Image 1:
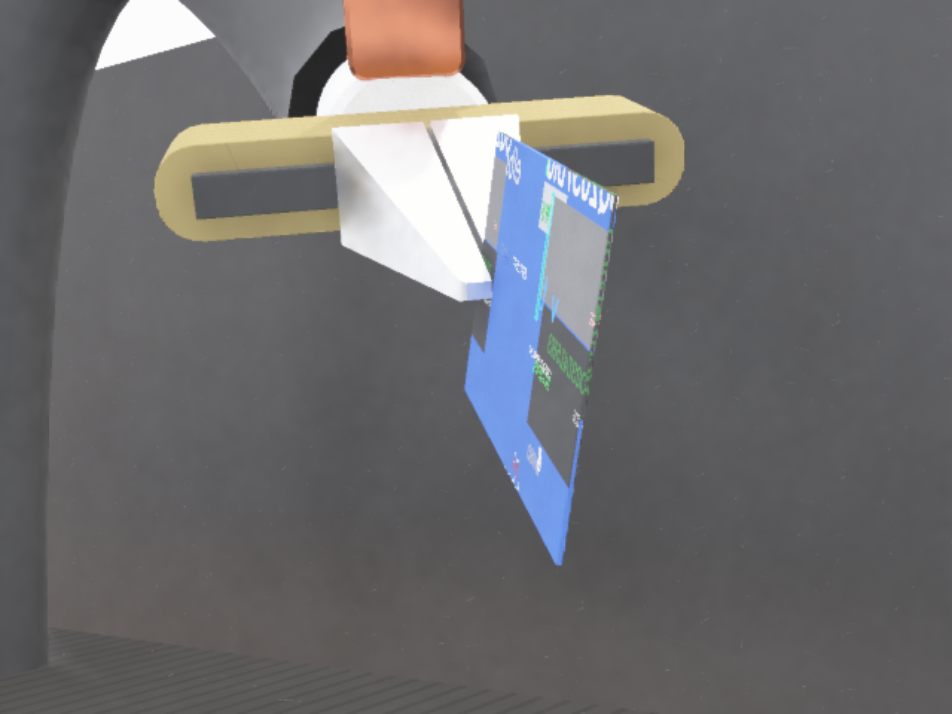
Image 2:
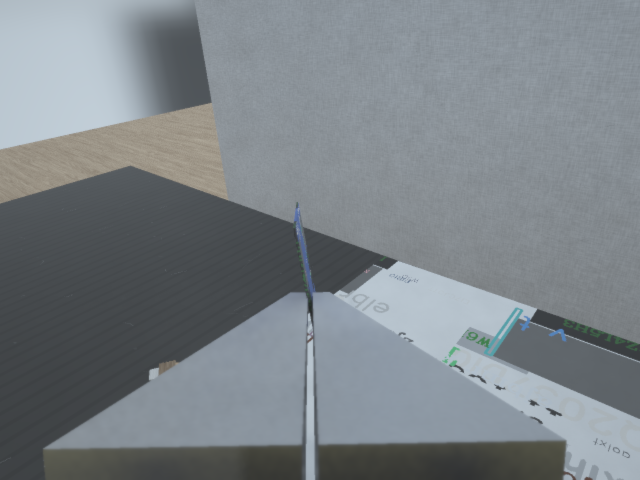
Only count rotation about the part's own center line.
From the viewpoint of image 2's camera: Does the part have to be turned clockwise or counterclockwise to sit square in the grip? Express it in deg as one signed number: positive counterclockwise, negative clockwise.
-10.5

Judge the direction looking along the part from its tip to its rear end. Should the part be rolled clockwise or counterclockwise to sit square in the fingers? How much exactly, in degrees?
10.5 deg counterclockwise

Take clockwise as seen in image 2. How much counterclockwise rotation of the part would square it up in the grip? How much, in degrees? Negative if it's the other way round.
-10.5
